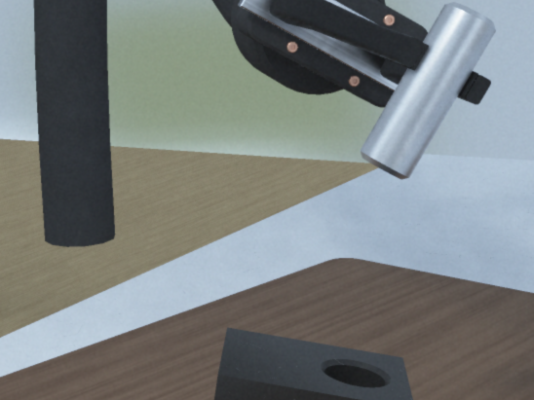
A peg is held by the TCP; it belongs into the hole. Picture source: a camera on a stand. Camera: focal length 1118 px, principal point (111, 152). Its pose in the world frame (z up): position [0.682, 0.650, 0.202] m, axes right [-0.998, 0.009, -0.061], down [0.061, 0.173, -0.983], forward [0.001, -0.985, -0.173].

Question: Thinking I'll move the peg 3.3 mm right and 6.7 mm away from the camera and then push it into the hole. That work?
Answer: No. That move goes the wrong way. Tilt the peg's back end 20 degrees left and 8 degrees toward the camera, pivoting on its tip. Shift the peg 3.3 mm right and 6.7 mm toward the camera. Then push it straight in.

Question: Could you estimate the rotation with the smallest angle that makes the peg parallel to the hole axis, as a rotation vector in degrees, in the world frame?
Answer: [-2, 21, -1]

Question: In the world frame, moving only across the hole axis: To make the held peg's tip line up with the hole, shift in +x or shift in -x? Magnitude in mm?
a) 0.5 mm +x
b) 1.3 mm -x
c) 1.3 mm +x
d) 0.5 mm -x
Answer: b

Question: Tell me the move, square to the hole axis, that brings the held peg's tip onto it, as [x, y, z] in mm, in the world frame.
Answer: [-1.3, 7.3, -0.5]
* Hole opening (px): (355, 372)
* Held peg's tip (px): (381, 168)
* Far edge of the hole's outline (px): (357, 362)
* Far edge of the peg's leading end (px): (381, 167)
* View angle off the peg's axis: 88 degrees
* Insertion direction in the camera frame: [-0.12, 0.97, 0.20]
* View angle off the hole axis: 69 degrees
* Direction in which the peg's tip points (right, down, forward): [-0.47, 0.87, 0.14]
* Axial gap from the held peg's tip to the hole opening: 76.7 mm
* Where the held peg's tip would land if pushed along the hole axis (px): (347, 364)
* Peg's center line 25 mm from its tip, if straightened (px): (393, 101)
